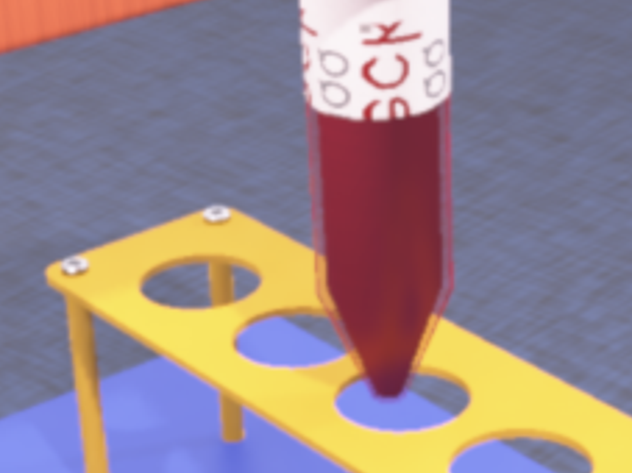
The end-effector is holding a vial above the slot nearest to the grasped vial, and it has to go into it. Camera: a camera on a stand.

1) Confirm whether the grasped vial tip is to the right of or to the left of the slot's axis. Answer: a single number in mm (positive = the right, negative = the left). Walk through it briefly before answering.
Leading end at (388,395), slot at (402,397)
Gap along the axis ≈ 0.1 mm
Pushed straight in, it lands at (388,396)
Its miss has a component of 13.8 px to the left
Scale that way ≈ 5.63 px/mm
Offset = 13.8 / 5.63 = 2.5 mm
Final answer: -2.5
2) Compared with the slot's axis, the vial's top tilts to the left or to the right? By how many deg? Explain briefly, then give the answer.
Leading end at (388,395)
50 mm back along its center line: (379,135)
If it were straight, that would be at (379,135)
The difference has a component of 0.0 px to the left
At about 5.97 px/mm, that's 0.0 / 5.97 = 0.0 mm
Its top leans asin(0.0 / 50) = 0° that way
Final answer: 0 degrees
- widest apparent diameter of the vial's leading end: 33 px
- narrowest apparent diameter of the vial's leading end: 16 px
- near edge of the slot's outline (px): (404,432)
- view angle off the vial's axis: 61 degrees
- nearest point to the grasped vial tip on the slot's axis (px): (402,396)
